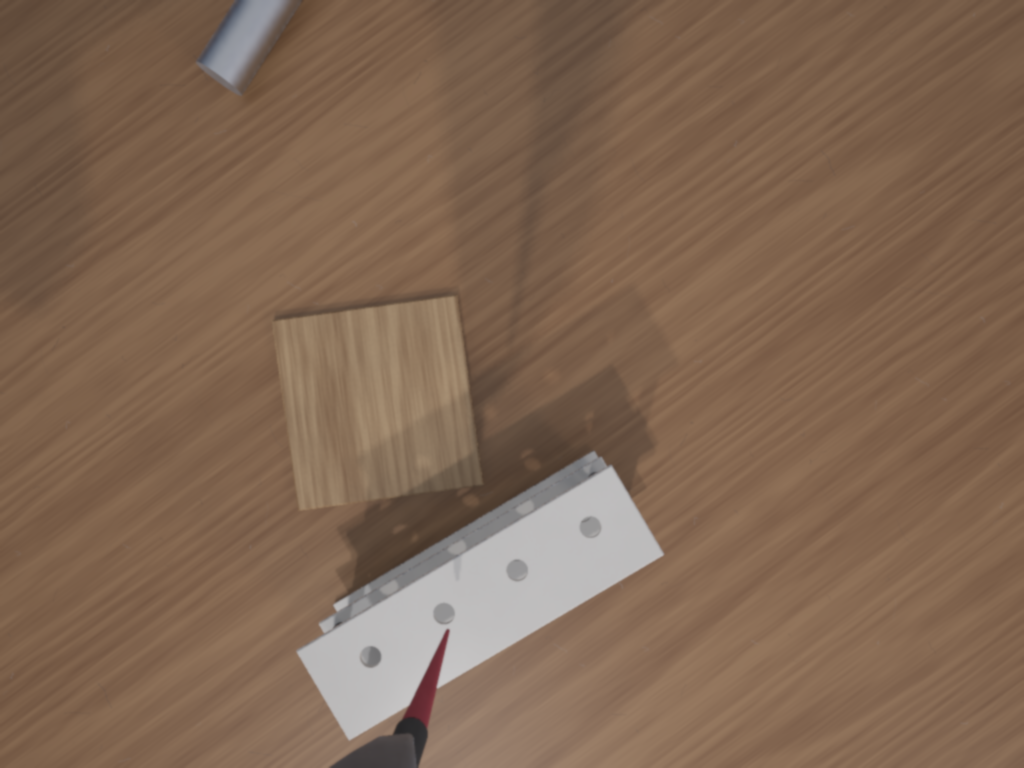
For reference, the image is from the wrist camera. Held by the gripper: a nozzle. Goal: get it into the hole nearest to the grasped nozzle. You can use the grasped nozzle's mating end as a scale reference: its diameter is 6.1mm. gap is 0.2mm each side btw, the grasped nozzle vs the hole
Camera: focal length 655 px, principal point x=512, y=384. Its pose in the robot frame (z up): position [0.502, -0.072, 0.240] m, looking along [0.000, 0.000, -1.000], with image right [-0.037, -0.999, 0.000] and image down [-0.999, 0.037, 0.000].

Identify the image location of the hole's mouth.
x=443, y=613
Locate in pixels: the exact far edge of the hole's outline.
x=440, y=624
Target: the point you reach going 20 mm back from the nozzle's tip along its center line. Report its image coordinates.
x=433, y=672
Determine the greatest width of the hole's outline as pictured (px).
22
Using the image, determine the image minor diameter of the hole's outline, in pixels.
22
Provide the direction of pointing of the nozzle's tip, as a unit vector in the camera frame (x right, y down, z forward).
[0.09, -0.15, 0.99]
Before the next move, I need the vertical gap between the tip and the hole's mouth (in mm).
14.7
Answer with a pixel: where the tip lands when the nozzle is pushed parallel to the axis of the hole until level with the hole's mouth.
x=452, y=612
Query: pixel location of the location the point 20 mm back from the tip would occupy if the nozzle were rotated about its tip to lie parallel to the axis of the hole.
x=440, y=661
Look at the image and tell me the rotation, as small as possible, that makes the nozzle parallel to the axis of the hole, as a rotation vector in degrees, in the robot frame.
[5, 8, 0]
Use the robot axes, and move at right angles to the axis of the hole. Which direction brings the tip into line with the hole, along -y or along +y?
+y
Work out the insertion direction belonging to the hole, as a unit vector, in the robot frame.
[0.00, 0.00, -1.00]
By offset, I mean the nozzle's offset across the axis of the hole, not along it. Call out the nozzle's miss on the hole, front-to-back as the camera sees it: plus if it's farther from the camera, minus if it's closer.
-1.1 mm
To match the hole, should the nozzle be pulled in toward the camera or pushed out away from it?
Pushed out
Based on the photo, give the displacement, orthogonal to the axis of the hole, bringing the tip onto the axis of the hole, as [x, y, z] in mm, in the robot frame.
[-0.3, 2.7, 0.0]
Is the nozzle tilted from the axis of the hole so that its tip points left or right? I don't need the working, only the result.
right
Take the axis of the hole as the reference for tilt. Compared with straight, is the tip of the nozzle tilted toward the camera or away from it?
The tip is tilted 10° toward the camera.
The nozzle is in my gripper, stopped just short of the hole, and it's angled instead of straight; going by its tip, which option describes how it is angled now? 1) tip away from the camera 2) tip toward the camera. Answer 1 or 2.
2
